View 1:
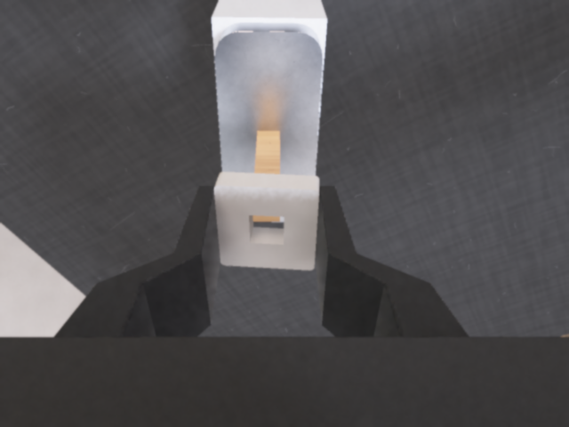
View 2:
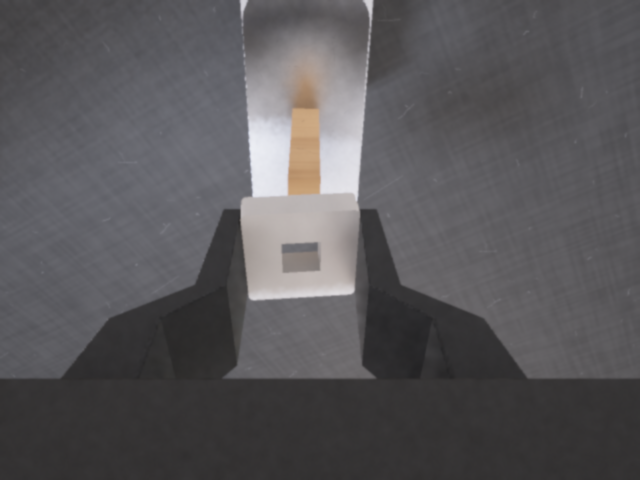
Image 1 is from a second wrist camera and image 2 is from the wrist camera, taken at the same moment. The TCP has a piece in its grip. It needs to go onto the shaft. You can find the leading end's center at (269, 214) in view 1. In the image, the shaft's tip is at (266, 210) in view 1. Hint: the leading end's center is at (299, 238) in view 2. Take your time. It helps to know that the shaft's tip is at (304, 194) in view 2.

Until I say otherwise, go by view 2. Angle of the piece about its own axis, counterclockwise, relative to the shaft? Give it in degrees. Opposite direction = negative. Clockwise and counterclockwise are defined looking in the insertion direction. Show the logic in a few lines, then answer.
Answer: Across its leading end, its midline runs from (245, 241) to (352, 235)
Matched to the shaft, that would run from (245, 240) to (352, 236)
So it's rolled about 1° counterclockwise
Answer: 1

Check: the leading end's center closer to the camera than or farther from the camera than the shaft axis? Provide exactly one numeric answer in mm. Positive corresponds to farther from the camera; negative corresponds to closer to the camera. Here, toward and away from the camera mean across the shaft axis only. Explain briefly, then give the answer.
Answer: View 2: leading end at (299, 238), shaft at (304, 194)
View 1: leading end at (269, 214), shaft at (266, 210)
Let g be the gap along the axis, d the offset away from view 2's camera, and s the offset to the right in view 2
s ≈ -0.9 mm
In view 2 it looks 11.0 mm out along the axis: 0.53 g + 0.85 d + 0.01 s = 11.0
In view 1 it looks 1.1 mm out along the axis: 0.6 g - 0.8 d = 1.1
Solving: g = 10.4 mm, d = 6.4 mm
Answer: 6.4

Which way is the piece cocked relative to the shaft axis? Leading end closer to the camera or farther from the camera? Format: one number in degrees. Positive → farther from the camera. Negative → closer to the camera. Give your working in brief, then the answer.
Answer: If it were straight, the piece would be seen about 37° from end-on
It's seen about 40° from end-on
Its tail end leans 40 - 37 = 3° farther from the camera, so its leading end points closer to the camera
Answer: -3

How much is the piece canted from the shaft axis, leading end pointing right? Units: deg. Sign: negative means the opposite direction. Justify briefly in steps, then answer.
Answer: Leading end at (299, 238)
10 mm back along its center line: (302, 265)
If it were straight, that would be at (298, 264)
The difference has a component of 3.7 px right
At about 4.3 px/mm, that's 3.7 / 4.3 = 0.9 mm
Its tail end leans asin(0.9 / 10) = 5° that way, so its leading end points left
Answer: -5

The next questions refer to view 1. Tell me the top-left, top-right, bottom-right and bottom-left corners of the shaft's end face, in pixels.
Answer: (252, 199), (280, 199), (279, 221), (252, 221)

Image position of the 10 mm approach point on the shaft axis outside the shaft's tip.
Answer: (265, 231)

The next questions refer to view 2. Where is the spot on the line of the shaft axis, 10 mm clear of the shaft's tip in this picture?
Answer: (303, 216)

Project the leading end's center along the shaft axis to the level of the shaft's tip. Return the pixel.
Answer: (300, 214)

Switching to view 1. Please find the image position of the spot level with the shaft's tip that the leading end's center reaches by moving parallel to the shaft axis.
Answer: (269, 193)
